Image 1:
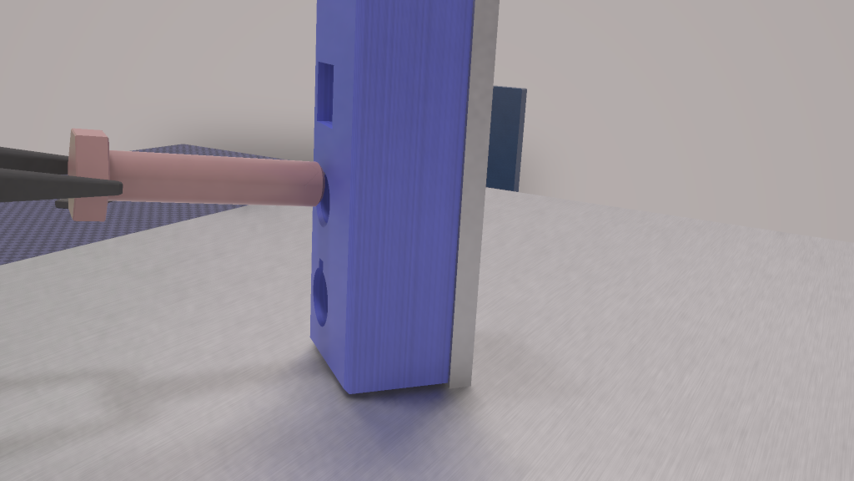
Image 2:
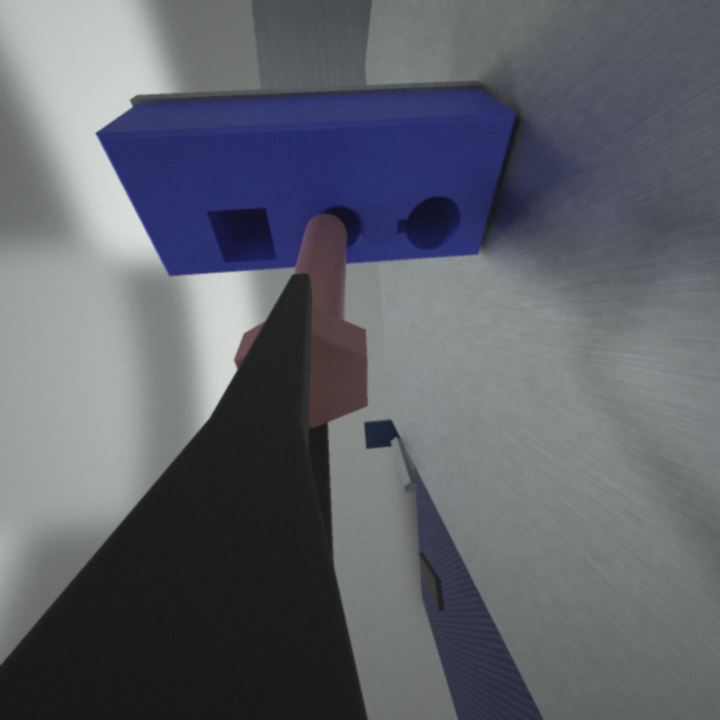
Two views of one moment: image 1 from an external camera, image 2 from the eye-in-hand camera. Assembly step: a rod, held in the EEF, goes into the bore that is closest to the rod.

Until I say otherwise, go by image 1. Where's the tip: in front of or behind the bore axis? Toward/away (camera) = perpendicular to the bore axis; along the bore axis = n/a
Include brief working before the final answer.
Image 1: tip at (318,184), bore at (322,199)
Image 2: tip at (326,233), bore at (339,230)
Let g be the gap along the axis, d the offset away from image 1's camera, and s the offset downward in image 1
s ≈ -5.9 mm
In image 1 it looks 1.6 mm out along the axis: 0.97 g + 0.25 d = 1.6
In image 2 it looks 0.6 mm out along the axis: 0.46 g + 0.88 d - 0.14 s = 0.6
Solving: g = 2.0 mm, d = -1.3 mm
Answer: in front
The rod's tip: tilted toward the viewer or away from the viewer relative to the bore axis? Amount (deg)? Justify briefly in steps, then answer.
If it were straight, the rod would be seen about 76° from end-on
It's seen about 69° from end-on
Its back end leans 76 - 69 = 7° toward the viewer, so its tip points away from the viewer
Answer: away, 7°
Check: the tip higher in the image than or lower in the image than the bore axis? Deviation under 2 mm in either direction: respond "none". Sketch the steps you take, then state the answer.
Tip at (318,184), bore at (322,199)
Gap along the axis ≈ 2.0 mm
Pushed straight in, it lands at (322,184)
Its miss has a component of 14.7 px toward the top of the picture
Scale that way ≈ 2.5 px/mm
Offset = 14.7 / 2.5 = 5.9 mm
Answer: higher
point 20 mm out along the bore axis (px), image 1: (272,200)
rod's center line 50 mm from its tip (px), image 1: (190,178)
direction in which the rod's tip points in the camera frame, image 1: [0.88, 0.01, 0.47]
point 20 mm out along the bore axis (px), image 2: (342,255)
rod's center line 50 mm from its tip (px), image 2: (317,295)
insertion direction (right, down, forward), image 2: [-0.10, -0.74, 0.66]
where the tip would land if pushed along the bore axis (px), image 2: (326,231)
